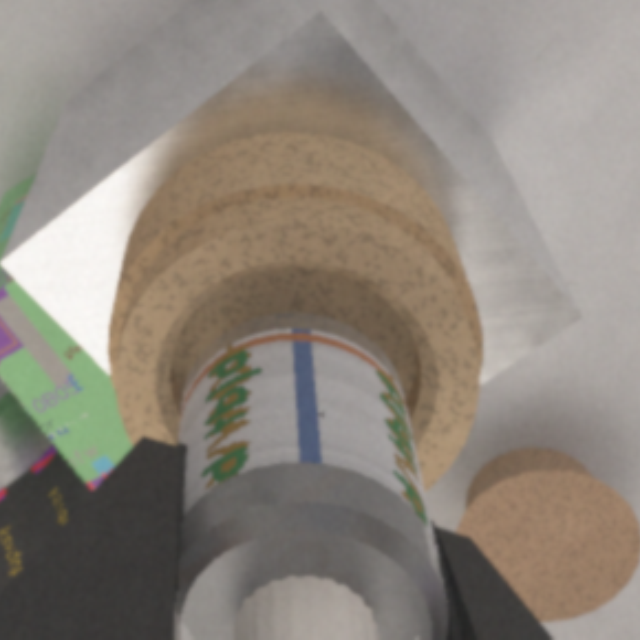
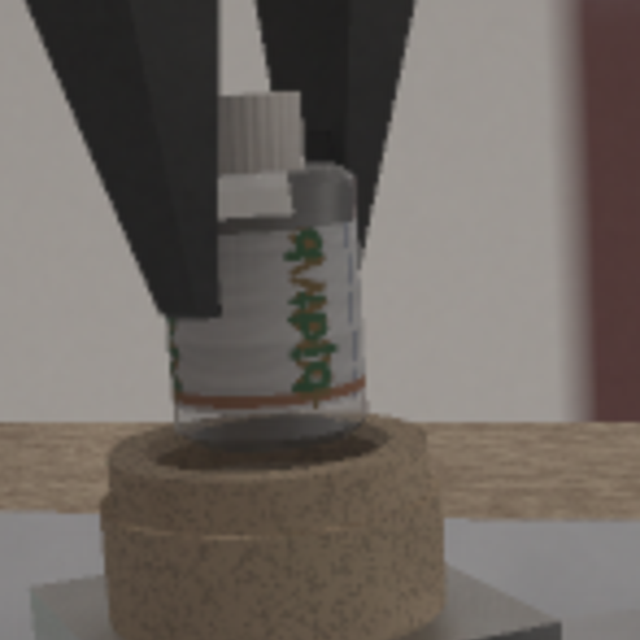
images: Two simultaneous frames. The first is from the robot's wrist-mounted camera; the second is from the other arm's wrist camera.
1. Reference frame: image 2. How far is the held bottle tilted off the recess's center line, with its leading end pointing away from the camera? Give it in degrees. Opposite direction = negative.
0
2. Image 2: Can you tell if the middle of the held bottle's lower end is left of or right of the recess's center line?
Right
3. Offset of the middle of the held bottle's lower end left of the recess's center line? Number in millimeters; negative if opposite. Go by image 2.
-1
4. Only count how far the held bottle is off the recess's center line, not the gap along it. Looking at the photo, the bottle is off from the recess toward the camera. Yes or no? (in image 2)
Yes
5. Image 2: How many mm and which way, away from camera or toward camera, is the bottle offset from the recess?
1 mm toward the camera.
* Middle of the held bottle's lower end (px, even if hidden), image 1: (292, 401)
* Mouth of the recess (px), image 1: (295, 387)
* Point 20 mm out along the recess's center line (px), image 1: (301, 480)
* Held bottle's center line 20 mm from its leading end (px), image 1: (297, 497)
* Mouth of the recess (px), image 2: (266, 443)
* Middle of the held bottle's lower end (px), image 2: (272, 433)
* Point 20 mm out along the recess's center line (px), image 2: (258, 319)
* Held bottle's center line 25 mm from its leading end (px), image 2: (261, 277)
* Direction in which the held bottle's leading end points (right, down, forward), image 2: [0.05, 0.97, 0.22]
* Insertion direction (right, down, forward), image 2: [0.05, 0.98, 0.22]
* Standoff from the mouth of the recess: 2 mm
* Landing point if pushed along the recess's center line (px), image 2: (272, 443)
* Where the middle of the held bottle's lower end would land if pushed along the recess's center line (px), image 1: (291, 394)
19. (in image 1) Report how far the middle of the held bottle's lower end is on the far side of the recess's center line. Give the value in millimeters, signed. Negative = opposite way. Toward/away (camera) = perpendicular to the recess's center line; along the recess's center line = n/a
1
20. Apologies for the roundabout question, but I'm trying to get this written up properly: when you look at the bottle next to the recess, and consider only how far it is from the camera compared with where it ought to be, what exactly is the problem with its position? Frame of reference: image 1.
It's too far from the camera
